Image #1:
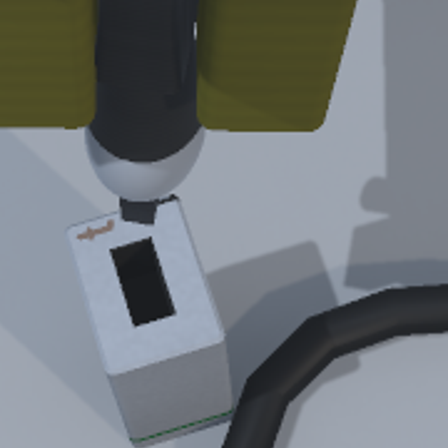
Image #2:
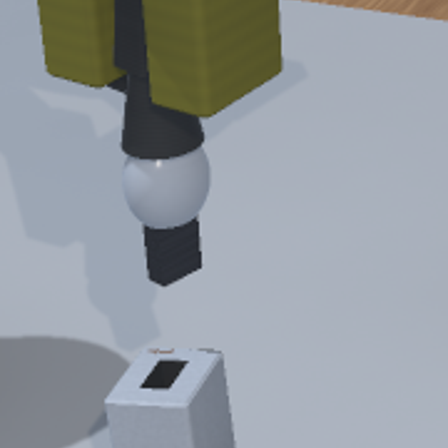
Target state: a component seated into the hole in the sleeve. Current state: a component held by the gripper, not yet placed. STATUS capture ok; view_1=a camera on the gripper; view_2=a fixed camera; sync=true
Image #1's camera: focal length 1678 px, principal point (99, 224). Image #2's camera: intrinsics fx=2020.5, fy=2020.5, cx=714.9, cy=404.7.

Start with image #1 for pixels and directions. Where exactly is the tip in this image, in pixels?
(144, 187)
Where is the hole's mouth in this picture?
(142, 281)
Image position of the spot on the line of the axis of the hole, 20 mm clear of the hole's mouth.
(121, 197)
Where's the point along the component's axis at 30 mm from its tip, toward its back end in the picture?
(147, 29)
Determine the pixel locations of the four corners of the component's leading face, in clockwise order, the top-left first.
(135, 148), (168, 154), (153, 227), (120, 221)
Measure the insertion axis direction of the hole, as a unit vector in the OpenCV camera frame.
[0.11, 0.37, 0.92]
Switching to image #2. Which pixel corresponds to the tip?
(175, 274)
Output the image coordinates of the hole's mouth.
(164, 374)
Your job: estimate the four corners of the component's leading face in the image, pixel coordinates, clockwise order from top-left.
(148, 280), (187, 261), (202, 268), (163, 287)
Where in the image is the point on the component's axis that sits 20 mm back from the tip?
(162, 134)
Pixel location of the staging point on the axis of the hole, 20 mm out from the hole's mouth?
(142, 235)
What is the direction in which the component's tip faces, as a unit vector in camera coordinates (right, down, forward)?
[-0.07, 0.83, 0.55]
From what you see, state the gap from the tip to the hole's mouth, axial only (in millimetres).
13.2 mm
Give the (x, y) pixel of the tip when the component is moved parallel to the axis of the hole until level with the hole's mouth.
(188, 363)
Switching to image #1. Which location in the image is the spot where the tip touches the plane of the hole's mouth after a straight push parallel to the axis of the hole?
(156, 243)
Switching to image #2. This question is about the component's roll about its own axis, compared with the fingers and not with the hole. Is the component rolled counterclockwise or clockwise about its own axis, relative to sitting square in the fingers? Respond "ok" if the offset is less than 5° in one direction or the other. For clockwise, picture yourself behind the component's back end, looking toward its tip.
Clockwise
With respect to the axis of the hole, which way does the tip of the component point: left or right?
Left
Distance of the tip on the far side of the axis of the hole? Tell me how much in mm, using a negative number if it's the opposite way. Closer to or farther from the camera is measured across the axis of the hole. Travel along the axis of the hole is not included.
2.0
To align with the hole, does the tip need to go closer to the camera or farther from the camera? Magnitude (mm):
Closer, 2.0 mm
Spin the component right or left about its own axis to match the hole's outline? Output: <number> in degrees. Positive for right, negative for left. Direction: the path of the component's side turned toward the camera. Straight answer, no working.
28
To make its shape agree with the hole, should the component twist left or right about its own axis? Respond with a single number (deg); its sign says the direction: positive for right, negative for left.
28
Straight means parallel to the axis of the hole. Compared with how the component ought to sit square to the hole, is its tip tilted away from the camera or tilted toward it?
Away from the camera
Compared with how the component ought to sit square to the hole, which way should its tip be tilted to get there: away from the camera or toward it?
Toward it
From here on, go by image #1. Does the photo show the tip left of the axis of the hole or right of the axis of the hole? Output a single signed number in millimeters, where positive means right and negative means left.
2.0
